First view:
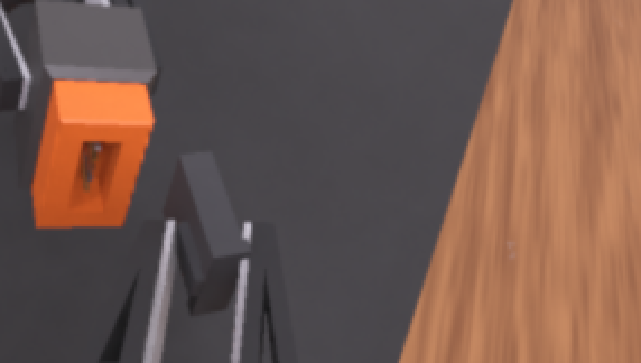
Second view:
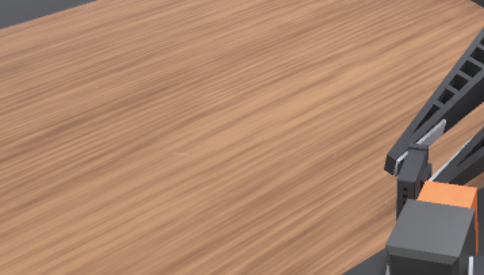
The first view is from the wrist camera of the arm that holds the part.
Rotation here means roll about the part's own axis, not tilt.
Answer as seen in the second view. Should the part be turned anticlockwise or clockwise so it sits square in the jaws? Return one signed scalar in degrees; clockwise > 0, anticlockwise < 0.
16
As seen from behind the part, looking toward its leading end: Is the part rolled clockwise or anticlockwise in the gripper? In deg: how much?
16 deg clockwise
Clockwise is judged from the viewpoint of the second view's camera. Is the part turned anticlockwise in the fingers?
yes
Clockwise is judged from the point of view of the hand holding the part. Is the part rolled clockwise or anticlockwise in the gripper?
clockwise
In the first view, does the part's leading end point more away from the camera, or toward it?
away
